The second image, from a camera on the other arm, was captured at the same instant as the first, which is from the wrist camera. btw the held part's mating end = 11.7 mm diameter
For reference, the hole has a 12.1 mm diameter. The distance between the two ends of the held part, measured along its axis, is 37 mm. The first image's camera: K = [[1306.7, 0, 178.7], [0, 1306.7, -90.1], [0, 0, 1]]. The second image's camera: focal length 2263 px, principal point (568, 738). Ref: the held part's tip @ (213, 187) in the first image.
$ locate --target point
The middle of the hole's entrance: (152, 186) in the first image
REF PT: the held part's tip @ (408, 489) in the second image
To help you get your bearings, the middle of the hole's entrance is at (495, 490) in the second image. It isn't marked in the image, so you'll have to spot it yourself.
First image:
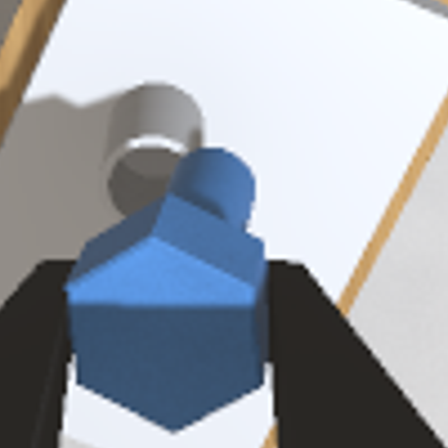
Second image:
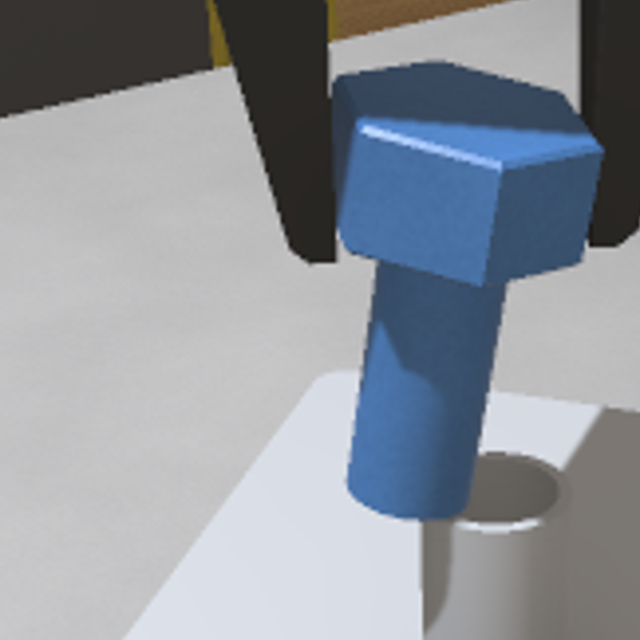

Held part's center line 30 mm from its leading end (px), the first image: (173, 303)
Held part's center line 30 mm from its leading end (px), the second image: (455, 189)
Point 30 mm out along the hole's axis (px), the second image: (494, 195)
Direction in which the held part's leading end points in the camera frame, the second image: [-0.18, 0.81, 0.56]
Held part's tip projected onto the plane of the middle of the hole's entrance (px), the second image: (408, 499)
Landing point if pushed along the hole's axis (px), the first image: (213, 183)

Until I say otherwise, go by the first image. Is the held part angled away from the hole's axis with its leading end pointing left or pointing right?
Right

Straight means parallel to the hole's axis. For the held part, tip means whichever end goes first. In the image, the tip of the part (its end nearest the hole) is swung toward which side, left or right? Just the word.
right

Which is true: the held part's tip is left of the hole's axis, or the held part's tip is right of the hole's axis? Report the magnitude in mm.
Right, 8.3 mm

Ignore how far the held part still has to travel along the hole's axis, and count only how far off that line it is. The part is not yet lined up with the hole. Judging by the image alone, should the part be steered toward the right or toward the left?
Toward the left

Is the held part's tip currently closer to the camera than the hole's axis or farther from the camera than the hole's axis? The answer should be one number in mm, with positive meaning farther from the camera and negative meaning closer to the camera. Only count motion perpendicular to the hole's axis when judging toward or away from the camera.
-0.6

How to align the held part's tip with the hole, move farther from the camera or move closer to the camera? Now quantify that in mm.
Farther, 0.6 mm

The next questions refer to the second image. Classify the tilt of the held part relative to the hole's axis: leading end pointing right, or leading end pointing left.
Left

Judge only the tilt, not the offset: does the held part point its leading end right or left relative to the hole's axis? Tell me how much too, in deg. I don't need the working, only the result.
Left, 9.4°
